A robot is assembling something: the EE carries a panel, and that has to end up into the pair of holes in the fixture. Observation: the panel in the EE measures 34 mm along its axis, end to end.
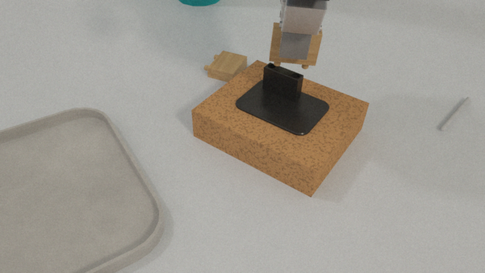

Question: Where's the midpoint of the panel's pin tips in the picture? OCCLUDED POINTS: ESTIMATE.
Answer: [290, 66]

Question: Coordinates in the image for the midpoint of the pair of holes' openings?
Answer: [283, 70]

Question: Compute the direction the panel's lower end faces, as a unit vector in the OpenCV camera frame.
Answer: [-0.06, 0.69, 0.72]

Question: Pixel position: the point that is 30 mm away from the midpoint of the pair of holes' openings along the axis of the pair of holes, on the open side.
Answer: [287, 36]

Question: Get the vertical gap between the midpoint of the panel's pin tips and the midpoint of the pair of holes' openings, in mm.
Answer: 1 mm

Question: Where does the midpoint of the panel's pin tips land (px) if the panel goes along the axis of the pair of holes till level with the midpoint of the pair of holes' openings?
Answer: [290, 67]

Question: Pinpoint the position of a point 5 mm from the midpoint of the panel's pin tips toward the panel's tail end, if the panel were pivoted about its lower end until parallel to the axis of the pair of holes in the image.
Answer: [291, 60]

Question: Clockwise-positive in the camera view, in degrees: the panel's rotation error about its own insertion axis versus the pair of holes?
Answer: -30°

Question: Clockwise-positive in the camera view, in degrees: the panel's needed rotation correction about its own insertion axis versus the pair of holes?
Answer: 30°

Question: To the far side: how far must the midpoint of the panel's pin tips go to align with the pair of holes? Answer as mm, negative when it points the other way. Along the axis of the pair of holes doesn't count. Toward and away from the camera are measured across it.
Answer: -6

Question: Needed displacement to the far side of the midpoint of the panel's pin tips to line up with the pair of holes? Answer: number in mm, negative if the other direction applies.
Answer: -6

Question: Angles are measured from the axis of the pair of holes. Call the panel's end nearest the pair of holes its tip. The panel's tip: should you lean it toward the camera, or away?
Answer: toward

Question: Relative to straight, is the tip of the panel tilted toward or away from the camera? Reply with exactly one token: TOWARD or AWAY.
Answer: AWAY
